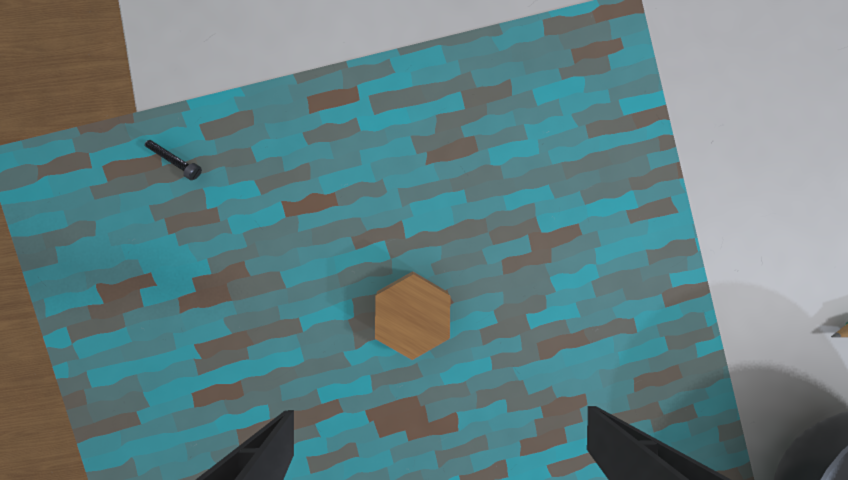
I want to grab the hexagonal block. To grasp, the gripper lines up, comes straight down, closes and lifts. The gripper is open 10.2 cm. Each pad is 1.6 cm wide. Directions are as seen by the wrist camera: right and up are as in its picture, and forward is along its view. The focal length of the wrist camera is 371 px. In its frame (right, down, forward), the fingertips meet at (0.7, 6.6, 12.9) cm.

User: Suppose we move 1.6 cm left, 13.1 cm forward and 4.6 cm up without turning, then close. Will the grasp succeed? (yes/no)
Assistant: no
